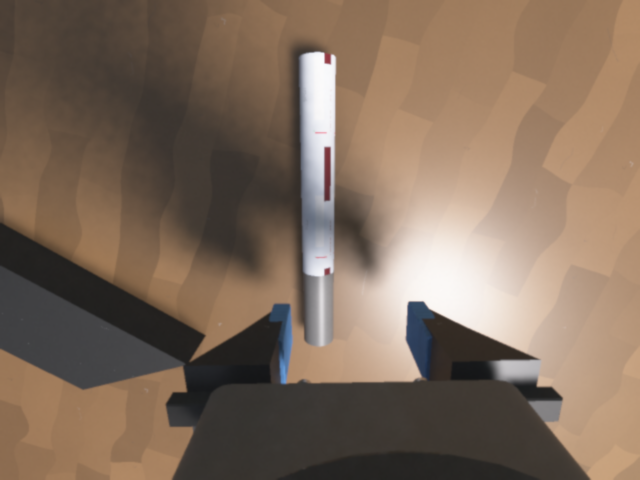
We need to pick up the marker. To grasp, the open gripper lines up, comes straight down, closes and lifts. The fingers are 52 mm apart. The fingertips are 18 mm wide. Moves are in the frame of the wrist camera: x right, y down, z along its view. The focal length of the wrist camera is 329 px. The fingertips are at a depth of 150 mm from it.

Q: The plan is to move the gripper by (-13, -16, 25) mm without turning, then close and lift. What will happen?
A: It's held firmly, and lifts cleanly.

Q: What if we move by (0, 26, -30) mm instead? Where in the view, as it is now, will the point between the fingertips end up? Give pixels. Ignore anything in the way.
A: (355, 414)

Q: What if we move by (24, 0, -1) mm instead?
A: (403, 323)

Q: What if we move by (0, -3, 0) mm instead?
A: (348, 315)
